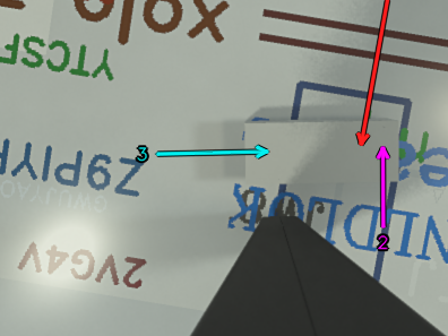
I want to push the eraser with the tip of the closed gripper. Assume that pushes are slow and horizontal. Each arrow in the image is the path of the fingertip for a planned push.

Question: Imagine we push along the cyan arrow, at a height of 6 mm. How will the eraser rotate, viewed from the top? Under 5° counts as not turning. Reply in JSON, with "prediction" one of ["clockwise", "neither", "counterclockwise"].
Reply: {"prediction": "neither"}
